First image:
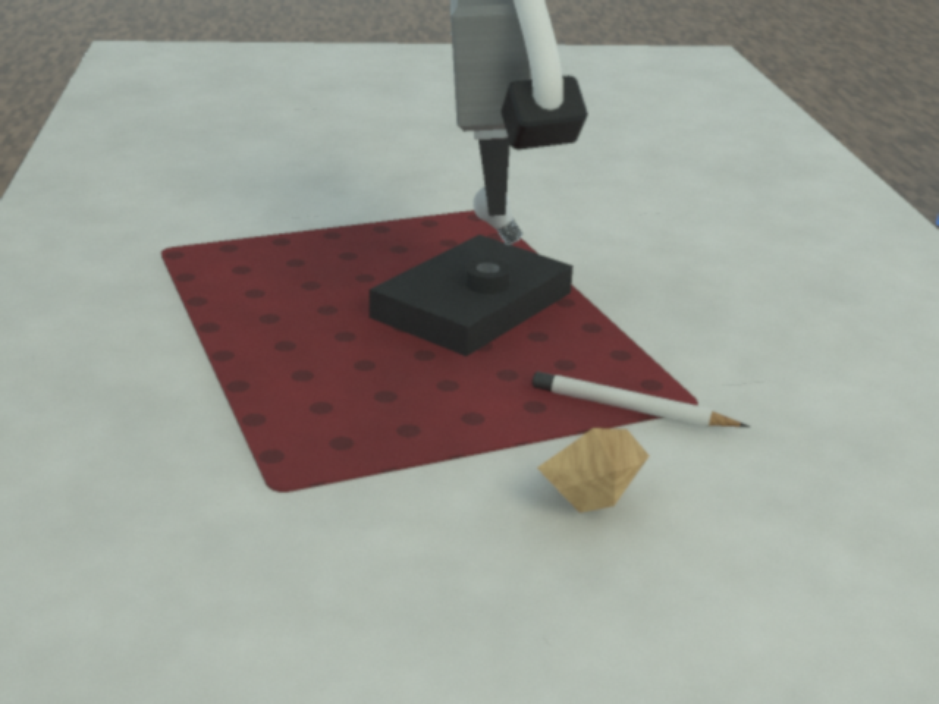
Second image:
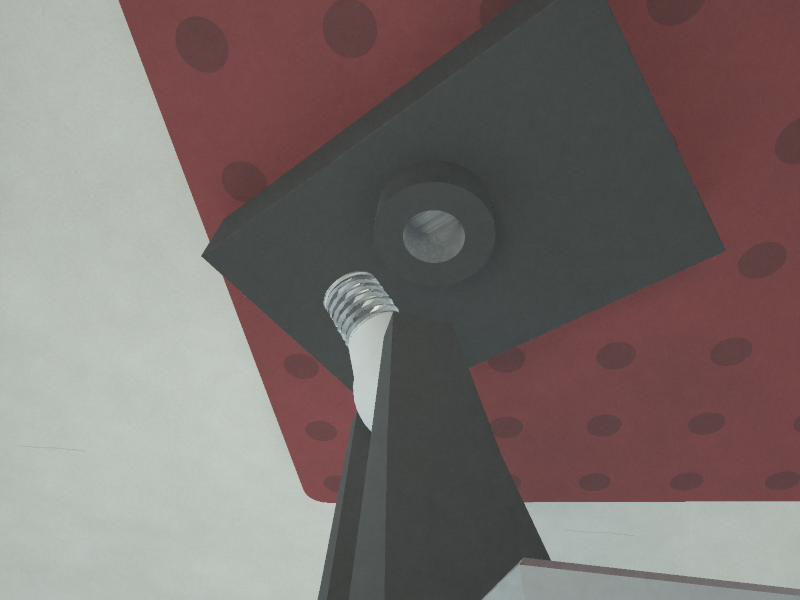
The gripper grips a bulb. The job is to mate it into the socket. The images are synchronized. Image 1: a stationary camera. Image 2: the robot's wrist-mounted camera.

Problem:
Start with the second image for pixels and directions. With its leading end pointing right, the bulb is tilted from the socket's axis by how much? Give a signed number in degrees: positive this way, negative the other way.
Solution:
-34

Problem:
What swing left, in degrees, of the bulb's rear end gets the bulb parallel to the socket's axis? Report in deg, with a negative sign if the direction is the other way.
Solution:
34

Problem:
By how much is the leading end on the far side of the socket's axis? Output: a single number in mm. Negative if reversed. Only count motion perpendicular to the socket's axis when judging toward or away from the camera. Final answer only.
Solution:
6.0

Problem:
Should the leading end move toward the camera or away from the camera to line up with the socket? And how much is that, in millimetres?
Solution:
Toward, 6.0 mm

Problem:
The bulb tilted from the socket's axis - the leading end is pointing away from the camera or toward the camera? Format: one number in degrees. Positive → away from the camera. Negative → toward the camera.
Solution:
-9
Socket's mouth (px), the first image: (488,267)
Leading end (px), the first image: (514,238)
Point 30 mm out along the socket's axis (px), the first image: (490,218)
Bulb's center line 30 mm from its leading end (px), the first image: (486,196)
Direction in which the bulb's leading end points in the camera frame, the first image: [0.54, 0.75, 0.38]
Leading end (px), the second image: (349,291)
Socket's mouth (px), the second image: (433,237)
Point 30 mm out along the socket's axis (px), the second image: (430,330)
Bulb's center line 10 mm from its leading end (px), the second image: (372,327)
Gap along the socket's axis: 14.7 mm
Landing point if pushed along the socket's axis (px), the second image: (358,251)
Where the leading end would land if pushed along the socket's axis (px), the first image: (513,262)
